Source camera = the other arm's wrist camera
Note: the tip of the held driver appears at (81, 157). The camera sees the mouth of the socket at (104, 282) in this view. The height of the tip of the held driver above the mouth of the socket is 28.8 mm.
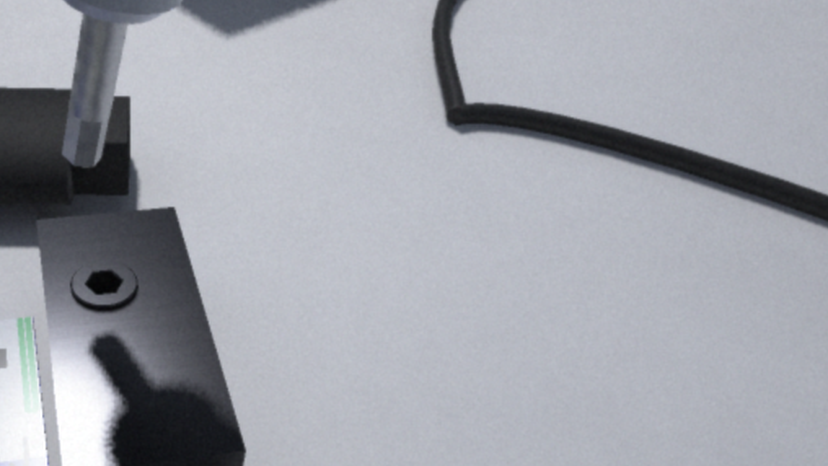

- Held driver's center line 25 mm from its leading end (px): (103, 28)
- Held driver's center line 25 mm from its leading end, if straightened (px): (72, 26)
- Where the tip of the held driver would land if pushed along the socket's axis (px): (89, 271)
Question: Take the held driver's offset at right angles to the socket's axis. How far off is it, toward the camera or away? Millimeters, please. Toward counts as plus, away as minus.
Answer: -3.7 mm
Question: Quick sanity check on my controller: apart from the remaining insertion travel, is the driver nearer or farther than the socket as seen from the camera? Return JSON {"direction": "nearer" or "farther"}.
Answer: {"direction": "farther"}
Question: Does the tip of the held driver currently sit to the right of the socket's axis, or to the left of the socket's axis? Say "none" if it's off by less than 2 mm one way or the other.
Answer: Left
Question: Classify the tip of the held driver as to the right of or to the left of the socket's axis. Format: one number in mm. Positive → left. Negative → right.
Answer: 3.1
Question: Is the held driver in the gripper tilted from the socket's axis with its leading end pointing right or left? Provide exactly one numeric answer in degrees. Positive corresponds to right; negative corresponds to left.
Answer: -12
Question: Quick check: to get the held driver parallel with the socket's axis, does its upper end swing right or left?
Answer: Left
